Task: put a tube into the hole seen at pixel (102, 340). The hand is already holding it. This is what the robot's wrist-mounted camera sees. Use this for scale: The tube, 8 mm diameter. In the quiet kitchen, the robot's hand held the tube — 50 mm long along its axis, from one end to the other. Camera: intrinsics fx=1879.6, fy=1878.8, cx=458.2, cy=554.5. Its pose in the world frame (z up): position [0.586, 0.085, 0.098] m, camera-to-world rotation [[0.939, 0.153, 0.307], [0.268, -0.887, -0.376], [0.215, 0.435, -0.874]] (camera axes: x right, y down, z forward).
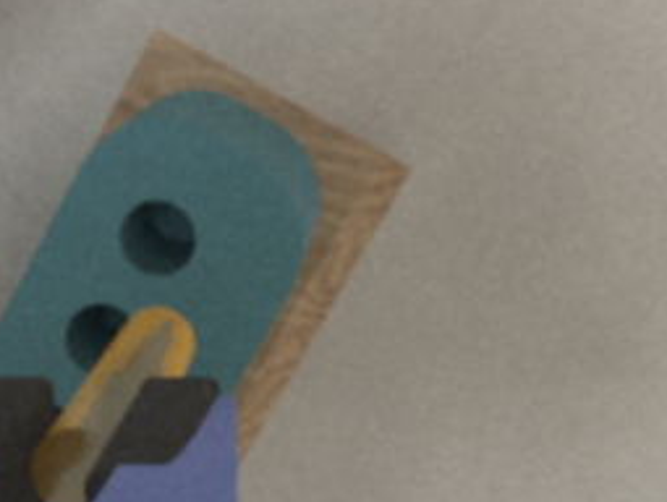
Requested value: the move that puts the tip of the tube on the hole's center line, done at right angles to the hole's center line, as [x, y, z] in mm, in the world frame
[-6.8, -3.6, -1.4]
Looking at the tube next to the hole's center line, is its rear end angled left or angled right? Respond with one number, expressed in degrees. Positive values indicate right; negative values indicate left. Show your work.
Tip at (159,341)
50 mm back along its center line: (79,471)
If it were straight, that would be at (79,471)
The difference has a component of 0.0 px left
At about 11.62 px/mm, that's 0.0 / 11.62 = 0.0 mm
Its rear end leans asin(0.0 / 50) = 0° that way
Final answer: 0
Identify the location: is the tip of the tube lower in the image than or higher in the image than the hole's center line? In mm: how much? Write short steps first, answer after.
Tip at (159,341), hole at (102,340)
Gap along the axis ≈ 7.4 mm
Pushed straight in, it lands at (168,326)
Its miss has a component of 13.9 px up in the image
Scale that way ≈ 8.54 px/mm
Offset = 13.9 / 8.54 = 1.6 mm
Final answer: Higher, 1.6 mm
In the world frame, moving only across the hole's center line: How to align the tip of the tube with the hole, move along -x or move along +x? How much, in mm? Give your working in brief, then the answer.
Move right ≈ -7.7 mm, along [0.94, 0.27, 0.20]
Move down in the image ≈ 1.6 mm, along [0.25, -0.96, 0.12]
x: -7.7 × 0.94 + 1.6 × 0.25 = -6.8 mm
Final answer: -x, 6.8 mm
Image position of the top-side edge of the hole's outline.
(100,303)
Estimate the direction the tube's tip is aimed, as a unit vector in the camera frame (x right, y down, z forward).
[-0.01, -0.33, 0.94]
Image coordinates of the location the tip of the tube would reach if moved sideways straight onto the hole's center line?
(91,355)
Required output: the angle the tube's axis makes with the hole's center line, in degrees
0°
